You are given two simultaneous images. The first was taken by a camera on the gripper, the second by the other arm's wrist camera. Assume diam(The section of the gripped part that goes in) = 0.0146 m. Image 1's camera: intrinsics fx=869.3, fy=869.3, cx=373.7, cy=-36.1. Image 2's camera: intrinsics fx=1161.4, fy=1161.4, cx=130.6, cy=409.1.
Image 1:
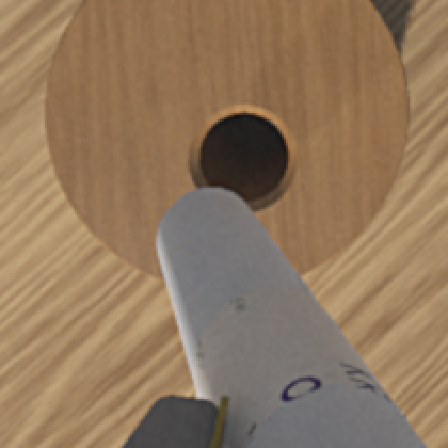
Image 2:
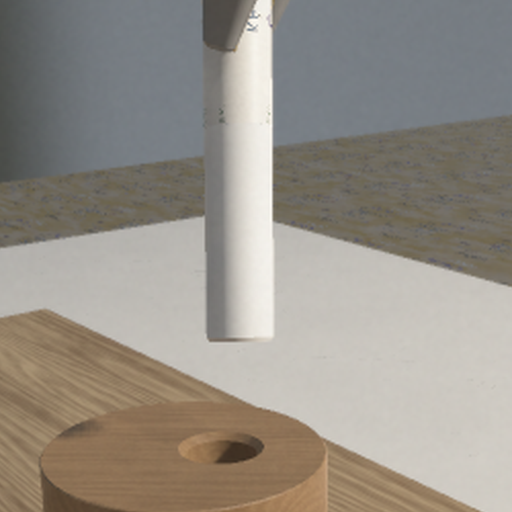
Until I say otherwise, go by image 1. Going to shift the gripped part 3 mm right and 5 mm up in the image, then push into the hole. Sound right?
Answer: No. Tilt the gripped part's back end 15.9° left, pivoting on its leading end. Then make that move, and guide it straight in.
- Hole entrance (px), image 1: (243, 159)
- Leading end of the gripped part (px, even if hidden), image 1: (206, 235)
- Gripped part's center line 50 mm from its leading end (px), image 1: (276, 378)
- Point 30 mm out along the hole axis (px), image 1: (221, 205)
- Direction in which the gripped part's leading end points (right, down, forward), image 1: [-0.32, 0.02, 0.95]
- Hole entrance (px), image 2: (220, 447)
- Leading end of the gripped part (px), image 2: (239, 341)
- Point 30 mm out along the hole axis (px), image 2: (216, 321)
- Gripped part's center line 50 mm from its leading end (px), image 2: (237, 108)
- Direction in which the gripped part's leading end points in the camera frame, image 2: [0.02, 1.00, 0.08]
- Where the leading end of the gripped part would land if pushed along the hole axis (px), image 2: (242, 452)
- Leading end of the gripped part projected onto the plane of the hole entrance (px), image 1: (227, 189)
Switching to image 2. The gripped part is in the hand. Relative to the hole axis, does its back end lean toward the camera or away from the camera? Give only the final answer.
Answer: Away
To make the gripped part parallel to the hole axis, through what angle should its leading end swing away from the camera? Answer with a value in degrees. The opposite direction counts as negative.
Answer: +16.0
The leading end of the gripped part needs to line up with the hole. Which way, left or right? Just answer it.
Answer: Left
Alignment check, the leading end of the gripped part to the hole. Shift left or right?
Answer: Left
